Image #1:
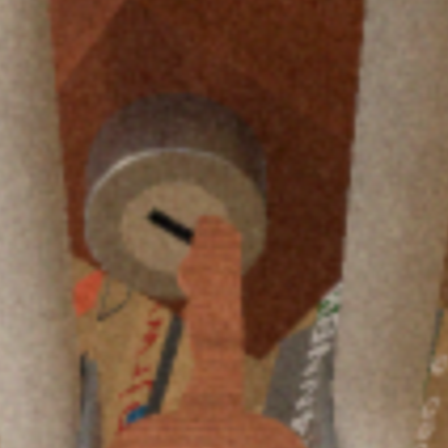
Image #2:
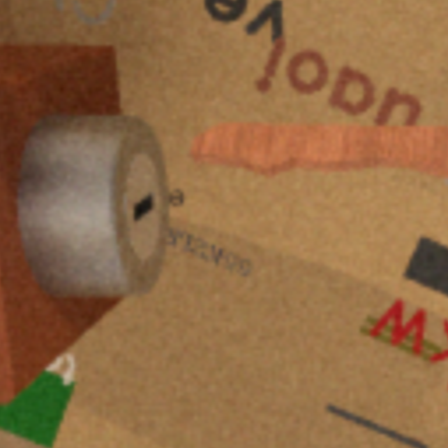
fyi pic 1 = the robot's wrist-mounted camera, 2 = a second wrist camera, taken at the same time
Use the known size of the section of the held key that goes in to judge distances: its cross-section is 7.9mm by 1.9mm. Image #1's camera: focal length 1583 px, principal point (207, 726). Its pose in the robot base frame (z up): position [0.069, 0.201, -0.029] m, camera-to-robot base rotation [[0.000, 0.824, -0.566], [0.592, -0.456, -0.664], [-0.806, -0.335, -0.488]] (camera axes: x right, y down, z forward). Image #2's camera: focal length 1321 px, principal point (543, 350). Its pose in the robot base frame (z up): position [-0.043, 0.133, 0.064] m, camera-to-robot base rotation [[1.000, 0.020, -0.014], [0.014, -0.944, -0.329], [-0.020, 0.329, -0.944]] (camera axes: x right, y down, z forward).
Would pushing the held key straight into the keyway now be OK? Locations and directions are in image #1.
No. Turn the held key 36.3° clockwise, as seen from its rear end. Shift the held key 0.004 m left and 0.007 m away from the camera. Then guide it straight in.
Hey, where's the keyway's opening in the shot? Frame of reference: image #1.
(175, 228)
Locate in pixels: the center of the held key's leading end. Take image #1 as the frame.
(207, 222)
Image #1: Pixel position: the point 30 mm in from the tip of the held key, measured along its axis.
(207, 397)
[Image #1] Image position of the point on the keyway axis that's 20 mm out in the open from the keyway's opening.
(173, 336)
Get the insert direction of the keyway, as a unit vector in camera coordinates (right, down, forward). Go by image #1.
[0.00, -0.82, 0.57]
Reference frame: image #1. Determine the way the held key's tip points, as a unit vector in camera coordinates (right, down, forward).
[0.00, -0.82, 0.57]
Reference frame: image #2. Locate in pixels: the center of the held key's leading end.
(193, 150)
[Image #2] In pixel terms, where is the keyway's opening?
(143, 207)
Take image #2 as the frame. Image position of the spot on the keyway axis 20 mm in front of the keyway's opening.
(297, 209)
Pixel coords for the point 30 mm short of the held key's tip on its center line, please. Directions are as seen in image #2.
(430, 154)
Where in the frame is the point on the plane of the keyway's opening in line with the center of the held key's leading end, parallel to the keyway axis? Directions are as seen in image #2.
(136, 149)
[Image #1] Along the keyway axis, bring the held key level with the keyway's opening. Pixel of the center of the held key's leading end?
(207, 184)
